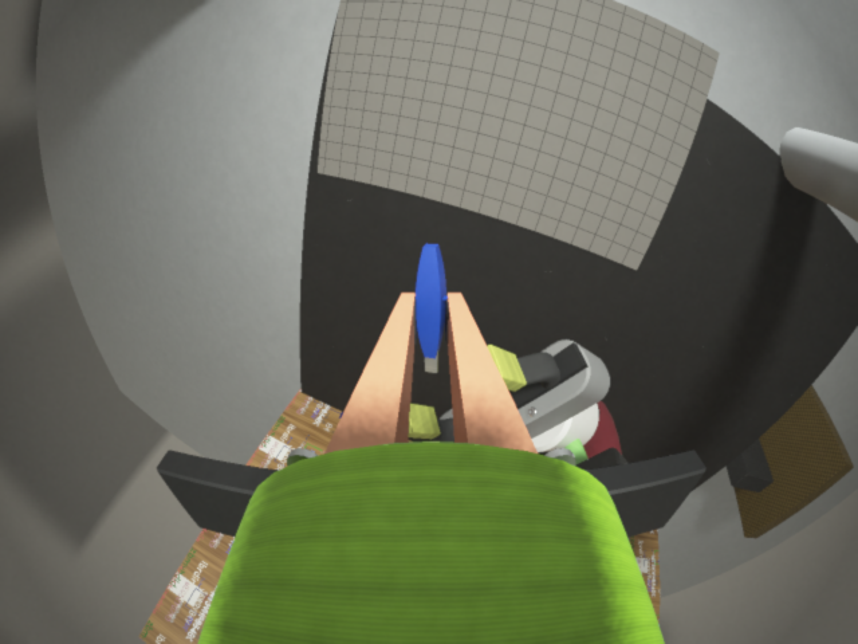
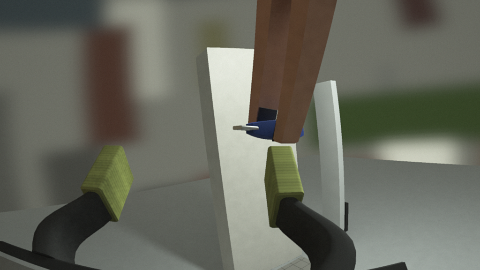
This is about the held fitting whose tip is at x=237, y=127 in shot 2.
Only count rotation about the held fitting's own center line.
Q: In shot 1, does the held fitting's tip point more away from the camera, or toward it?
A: Away

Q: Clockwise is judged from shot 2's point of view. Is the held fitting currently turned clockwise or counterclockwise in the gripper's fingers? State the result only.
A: Counterclockwise
